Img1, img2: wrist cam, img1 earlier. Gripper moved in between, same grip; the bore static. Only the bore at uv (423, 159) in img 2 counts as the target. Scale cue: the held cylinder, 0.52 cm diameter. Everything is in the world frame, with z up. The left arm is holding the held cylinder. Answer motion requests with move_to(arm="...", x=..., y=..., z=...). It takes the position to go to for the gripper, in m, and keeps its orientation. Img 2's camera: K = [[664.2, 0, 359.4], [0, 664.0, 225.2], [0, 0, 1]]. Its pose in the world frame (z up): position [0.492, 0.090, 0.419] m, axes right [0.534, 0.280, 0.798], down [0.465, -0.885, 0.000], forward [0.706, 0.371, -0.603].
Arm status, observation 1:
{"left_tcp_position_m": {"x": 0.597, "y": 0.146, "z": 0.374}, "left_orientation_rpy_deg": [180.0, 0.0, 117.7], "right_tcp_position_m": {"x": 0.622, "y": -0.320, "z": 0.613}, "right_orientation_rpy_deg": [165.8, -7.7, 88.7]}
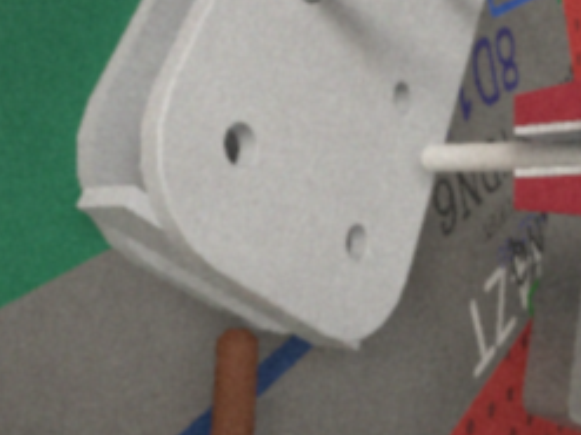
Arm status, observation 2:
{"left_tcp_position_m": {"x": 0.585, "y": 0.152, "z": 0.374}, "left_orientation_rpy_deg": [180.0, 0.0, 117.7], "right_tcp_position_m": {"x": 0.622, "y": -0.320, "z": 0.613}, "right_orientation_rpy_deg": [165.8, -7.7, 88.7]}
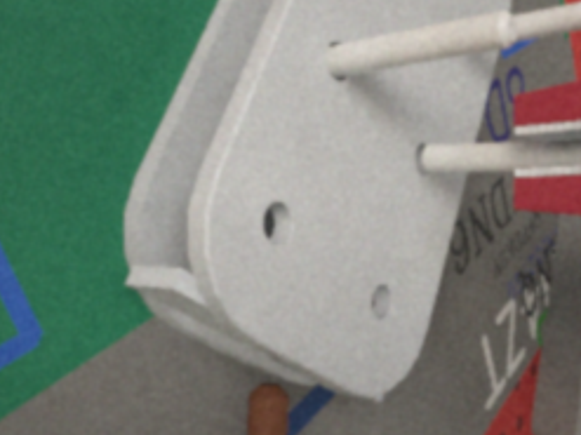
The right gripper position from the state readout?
{"x": 0.622, "y": -0.320, "z": 0.613}
